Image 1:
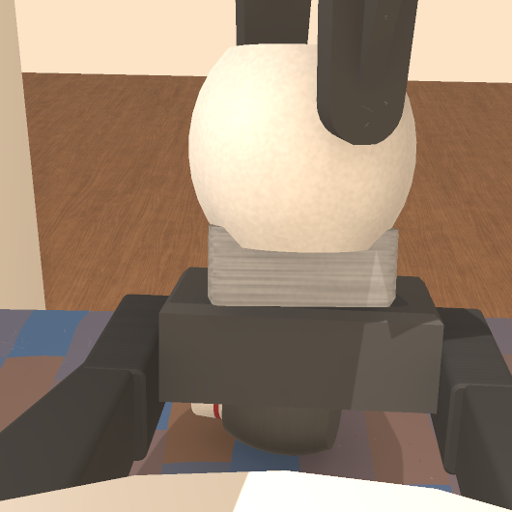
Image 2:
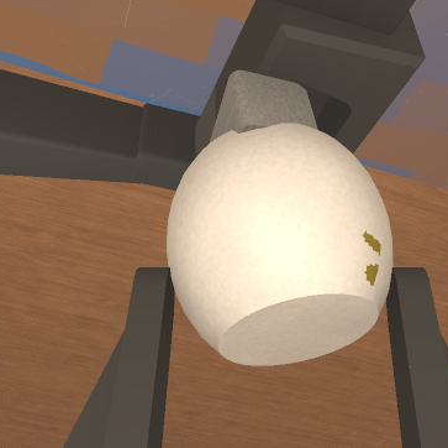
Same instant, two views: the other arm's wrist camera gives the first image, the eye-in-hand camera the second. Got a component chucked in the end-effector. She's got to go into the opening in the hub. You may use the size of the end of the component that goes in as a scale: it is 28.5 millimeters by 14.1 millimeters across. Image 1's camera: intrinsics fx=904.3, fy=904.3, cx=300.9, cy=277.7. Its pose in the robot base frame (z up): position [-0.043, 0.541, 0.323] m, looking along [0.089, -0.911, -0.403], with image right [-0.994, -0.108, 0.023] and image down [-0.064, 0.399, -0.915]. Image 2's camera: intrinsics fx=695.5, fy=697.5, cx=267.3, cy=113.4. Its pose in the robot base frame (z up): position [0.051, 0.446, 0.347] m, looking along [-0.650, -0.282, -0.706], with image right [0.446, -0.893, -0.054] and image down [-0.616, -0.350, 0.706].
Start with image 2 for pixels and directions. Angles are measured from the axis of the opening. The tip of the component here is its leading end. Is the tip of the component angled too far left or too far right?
Too far left
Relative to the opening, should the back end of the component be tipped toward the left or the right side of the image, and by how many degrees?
Toward the left side, 5 degrees
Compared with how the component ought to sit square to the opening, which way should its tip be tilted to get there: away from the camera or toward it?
Away from the camera
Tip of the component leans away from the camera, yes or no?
No
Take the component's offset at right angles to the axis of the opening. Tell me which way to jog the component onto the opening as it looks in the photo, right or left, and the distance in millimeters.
Right, 7 millimeters
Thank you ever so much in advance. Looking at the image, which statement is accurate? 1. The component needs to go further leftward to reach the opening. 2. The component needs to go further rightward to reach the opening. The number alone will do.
2
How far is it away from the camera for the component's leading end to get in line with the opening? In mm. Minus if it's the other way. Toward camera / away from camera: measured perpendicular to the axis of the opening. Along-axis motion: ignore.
7
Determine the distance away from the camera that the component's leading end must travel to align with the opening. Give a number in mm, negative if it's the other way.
7
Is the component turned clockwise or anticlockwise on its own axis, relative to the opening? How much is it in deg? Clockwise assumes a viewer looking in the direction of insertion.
Anticlockwise, 8 degrees
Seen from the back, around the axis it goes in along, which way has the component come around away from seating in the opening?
Counterclockwise
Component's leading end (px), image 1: (298, 298)
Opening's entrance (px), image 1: (317, 290)
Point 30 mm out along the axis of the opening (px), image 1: (326, 108)
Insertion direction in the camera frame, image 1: [-0.04, 0.97, 0.25]
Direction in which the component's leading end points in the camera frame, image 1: [-0.03, 0.99, 0.15]
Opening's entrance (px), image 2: (291, 140)
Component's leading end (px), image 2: (252, 125)
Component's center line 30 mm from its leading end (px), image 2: (287, 282)
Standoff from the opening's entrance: 1 mm
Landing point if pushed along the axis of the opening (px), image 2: (251, 120)
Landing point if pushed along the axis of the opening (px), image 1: (297, 305)
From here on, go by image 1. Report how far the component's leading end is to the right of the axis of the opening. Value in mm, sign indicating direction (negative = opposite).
-3
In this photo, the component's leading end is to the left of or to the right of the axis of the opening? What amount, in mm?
Left, 3 mm
